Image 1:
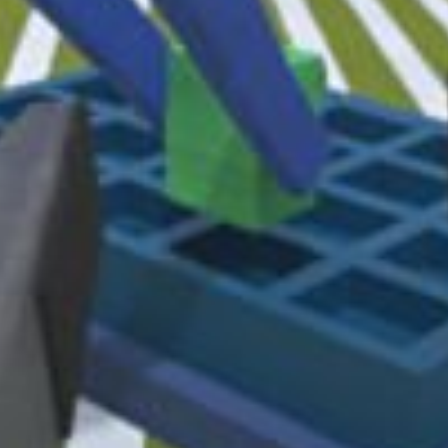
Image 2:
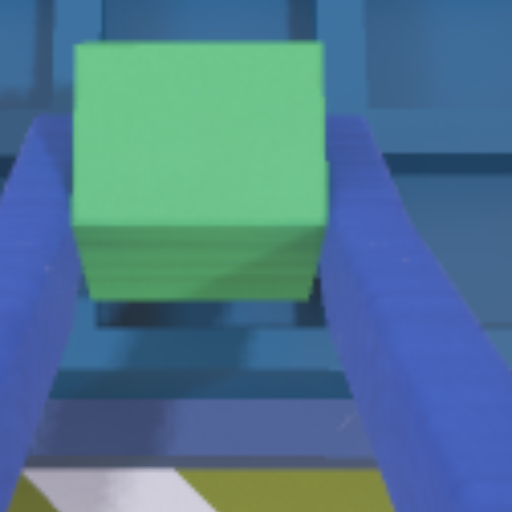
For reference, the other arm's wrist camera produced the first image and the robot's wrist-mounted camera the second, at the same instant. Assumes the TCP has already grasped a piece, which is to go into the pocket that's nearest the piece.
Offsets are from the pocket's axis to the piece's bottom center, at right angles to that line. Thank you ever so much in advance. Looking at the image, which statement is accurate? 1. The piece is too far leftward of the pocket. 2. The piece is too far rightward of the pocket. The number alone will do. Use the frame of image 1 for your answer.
1
